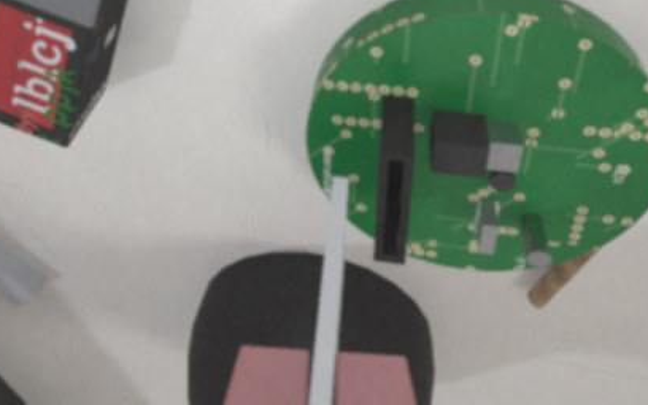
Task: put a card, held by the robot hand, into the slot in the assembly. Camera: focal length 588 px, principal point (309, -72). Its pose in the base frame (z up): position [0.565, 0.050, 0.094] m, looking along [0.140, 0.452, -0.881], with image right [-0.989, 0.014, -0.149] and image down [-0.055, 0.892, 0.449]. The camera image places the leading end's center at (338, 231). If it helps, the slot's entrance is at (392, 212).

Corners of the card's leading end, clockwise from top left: (333, 175), (348, 177), (342, 280), (329, 278)
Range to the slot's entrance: 11.4 cm
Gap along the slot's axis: 13.7 mm
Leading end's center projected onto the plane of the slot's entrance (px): (347, 157)
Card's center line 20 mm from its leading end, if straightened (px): (319, 387)
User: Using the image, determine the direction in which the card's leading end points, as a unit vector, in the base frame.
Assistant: [0.02, -0.04, -1.00]
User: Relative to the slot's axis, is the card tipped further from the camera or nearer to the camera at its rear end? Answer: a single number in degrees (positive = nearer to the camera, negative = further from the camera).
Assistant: -2.1
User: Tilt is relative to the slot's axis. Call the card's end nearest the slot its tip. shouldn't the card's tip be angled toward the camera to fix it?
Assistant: no
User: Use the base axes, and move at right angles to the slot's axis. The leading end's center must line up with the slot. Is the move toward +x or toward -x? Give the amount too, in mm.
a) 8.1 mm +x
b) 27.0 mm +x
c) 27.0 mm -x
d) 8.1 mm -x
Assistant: d
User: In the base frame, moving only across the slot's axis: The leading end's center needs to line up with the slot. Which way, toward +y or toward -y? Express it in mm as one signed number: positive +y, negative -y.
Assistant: +12.2
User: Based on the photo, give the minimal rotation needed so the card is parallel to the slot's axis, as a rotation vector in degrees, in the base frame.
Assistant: [2, 1, 0]
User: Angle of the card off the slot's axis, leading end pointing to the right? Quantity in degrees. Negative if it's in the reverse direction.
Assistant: -1.5
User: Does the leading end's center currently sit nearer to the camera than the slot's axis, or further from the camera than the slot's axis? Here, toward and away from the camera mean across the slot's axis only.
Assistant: Nearer
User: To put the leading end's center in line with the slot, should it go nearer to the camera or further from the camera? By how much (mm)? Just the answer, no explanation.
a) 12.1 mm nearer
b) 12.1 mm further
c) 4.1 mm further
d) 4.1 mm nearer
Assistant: b
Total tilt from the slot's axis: 2.5°
